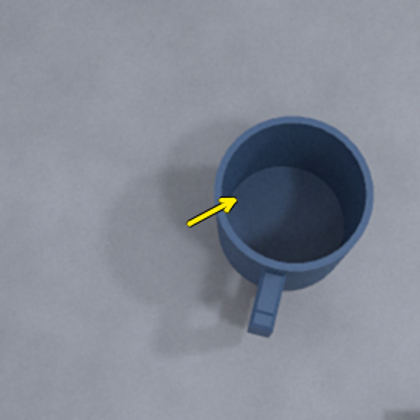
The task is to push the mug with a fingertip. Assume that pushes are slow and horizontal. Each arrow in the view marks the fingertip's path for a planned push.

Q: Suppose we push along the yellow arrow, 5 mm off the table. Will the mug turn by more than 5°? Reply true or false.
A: true
